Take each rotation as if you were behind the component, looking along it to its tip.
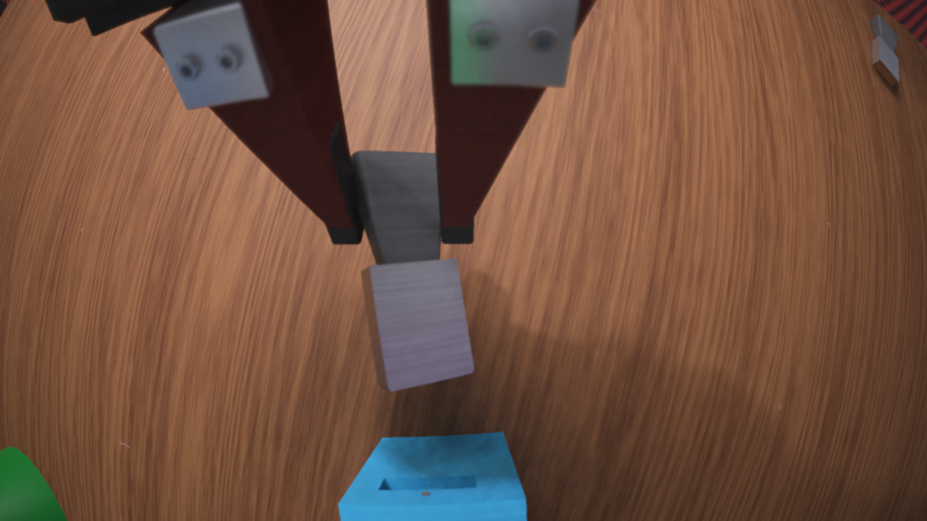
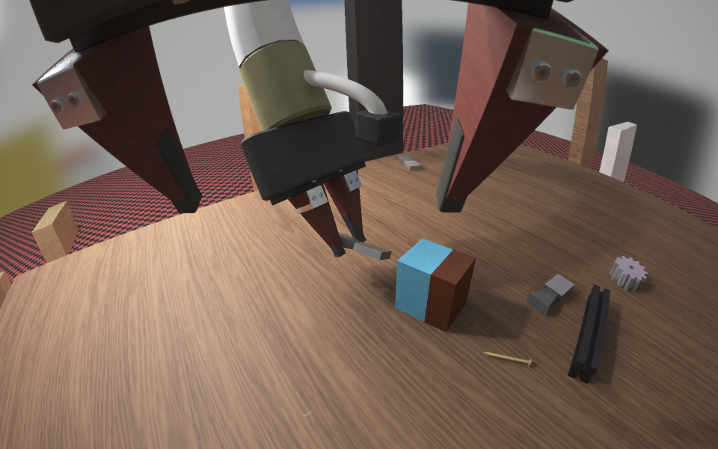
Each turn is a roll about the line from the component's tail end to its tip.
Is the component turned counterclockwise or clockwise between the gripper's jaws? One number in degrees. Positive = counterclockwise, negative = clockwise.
30
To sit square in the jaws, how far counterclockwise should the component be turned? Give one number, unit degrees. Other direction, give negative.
-30
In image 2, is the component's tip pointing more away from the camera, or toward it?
Toward
